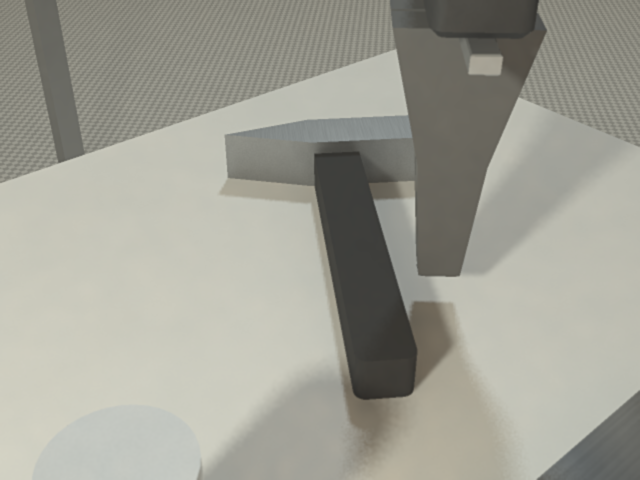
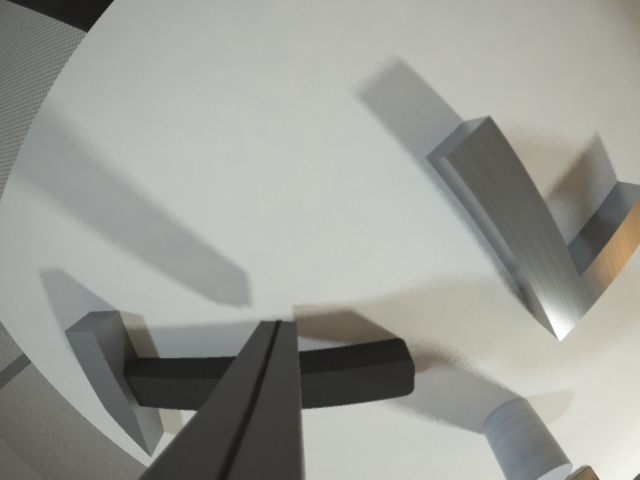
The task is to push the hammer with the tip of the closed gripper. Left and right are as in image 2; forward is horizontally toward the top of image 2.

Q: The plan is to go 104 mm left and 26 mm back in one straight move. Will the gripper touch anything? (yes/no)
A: yes
